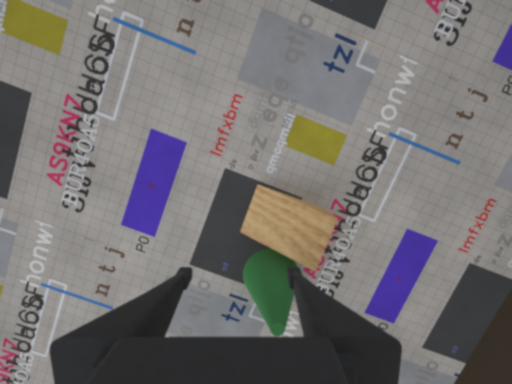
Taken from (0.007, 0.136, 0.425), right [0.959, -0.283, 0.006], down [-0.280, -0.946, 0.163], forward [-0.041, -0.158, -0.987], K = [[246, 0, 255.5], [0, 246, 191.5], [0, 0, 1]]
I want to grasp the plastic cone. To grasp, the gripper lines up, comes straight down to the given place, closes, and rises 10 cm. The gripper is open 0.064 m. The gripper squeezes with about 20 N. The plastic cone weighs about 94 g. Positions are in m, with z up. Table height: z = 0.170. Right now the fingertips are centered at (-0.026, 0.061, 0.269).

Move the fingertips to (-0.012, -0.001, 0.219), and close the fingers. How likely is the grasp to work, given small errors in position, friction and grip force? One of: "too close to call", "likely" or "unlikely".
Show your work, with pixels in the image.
Open fingertips: (241, 301) and (311, 301)
Their height above the table: 0.049 m
Way in: clear.
The fingers overlap it by 0.036 m from their tips.
Width at the pads: 0.032 m
Once gripped, the pads press on it about 15° from head-on.
Weight: about 94 g
Center of mass: (272, 287), 0.000 m horizontally from the middle of where it's gripped
The pads can hold that.
Answer: likely

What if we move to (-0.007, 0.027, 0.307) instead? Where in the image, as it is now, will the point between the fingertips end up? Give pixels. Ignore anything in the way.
(286, 352)

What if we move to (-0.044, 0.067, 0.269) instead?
(211, 272)

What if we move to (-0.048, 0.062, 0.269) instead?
(207, 279)
